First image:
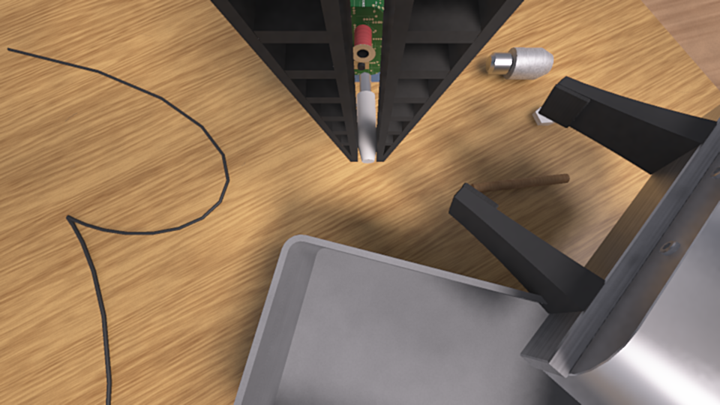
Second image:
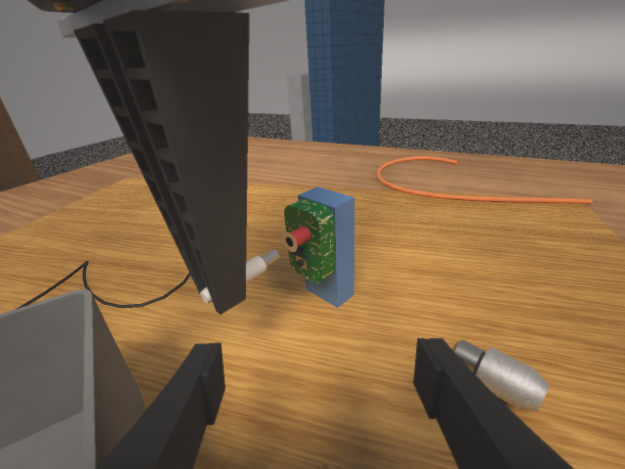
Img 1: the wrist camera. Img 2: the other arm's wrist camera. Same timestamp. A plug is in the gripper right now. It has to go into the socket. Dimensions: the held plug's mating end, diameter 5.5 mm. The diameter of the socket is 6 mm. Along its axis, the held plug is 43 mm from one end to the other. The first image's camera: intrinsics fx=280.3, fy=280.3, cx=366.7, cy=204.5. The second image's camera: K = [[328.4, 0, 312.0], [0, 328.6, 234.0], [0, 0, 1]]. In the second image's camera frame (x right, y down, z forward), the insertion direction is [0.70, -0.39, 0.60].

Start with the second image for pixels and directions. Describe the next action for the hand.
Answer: Shift the plug 2 mm toward the top of the picture. Then slide it straight in.
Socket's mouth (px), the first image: (362, 53)
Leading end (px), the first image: (365, 75)
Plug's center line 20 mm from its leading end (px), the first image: (366, 113)
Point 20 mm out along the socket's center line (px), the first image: (362, 91)
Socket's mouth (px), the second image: (289, 241)
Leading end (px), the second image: (277, 253)
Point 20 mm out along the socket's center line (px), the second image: (259, 258)
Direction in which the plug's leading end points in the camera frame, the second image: [0.67, -0.41, 0.62]
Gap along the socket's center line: 10 mm
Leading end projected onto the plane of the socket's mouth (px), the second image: (291, 245)
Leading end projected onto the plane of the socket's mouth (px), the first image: (365, 56)
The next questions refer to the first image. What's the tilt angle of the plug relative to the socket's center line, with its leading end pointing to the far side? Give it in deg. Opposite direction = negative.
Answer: -1
